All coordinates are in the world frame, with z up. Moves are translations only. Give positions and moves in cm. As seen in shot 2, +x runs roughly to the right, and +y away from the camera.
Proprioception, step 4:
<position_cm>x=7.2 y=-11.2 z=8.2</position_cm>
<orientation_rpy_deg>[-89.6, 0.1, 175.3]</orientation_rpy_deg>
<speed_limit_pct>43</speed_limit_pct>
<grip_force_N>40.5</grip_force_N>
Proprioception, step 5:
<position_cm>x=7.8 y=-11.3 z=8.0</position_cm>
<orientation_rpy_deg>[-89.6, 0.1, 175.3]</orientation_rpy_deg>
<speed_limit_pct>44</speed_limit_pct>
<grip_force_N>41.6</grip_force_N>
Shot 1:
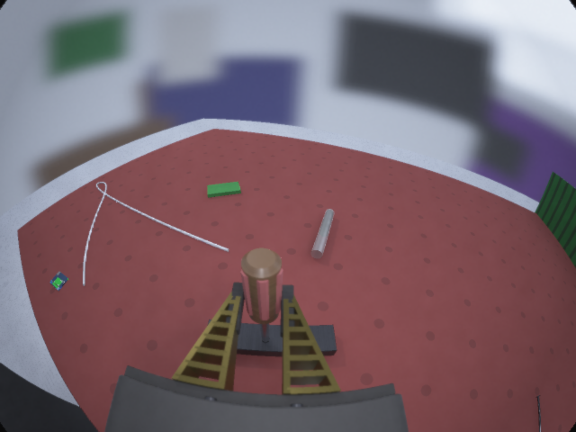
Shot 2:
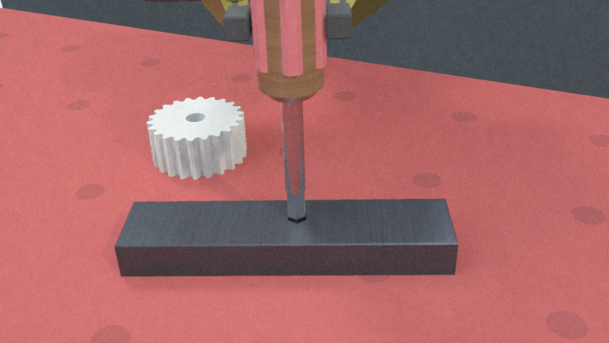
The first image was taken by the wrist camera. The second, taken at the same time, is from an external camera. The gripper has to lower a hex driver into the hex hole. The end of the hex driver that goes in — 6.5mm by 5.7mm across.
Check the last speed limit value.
44%
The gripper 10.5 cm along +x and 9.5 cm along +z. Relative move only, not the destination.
x=10.5 y=0.0 z=9.5
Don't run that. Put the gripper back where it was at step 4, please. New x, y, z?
x=7.2 y=-11.2 z=8.2
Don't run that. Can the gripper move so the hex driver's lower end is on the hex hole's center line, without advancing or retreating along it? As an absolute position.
x=7.8 y=-11.3 z=8.0
